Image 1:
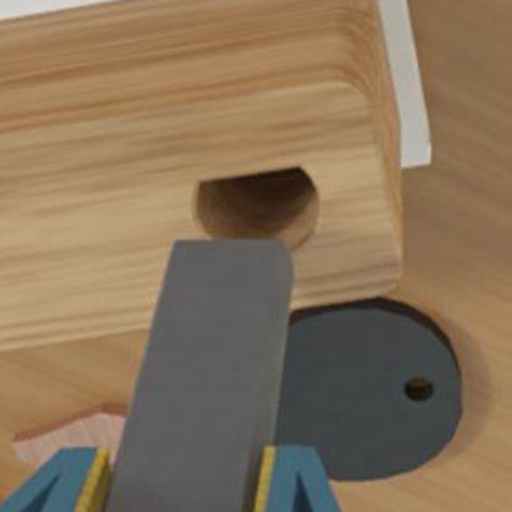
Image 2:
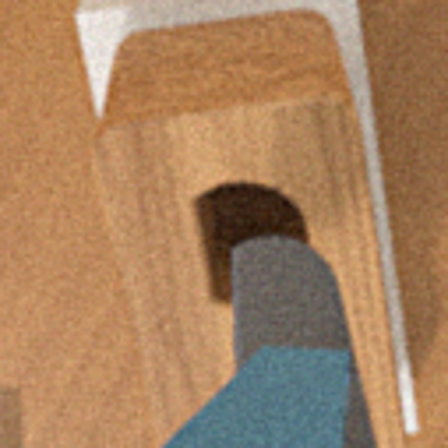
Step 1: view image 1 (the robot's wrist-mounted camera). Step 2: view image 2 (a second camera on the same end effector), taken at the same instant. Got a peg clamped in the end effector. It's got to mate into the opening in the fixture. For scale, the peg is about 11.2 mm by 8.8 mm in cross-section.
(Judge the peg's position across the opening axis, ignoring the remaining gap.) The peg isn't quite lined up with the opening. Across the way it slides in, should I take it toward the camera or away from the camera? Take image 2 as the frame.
toward
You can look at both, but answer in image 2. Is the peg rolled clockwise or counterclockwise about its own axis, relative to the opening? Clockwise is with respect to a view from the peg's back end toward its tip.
clockwise
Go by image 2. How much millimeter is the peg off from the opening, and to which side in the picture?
2.2 mm to the right
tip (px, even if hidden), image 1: [231, 266]
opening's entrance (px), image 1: [257, 208]
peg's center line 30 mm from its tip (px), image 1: [188, 486]
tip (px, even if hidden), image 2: [272, 297]
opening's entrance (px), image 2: [243, 245]
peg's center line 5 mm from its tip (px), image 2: [276, 322]
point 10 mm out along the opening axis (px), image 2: [245, 290]
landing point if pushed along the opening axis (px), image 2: [269, 266]
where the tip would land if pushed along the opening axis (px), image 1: [238, 229]
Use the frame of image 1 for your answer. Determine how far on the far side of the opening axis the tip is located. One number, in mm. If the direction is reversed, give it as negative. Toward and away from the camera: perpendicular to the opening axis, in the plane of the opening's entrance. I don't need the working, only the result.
2.6
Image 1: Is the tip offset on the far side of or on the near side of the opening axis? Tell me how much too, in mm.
far side, 2.6 mm
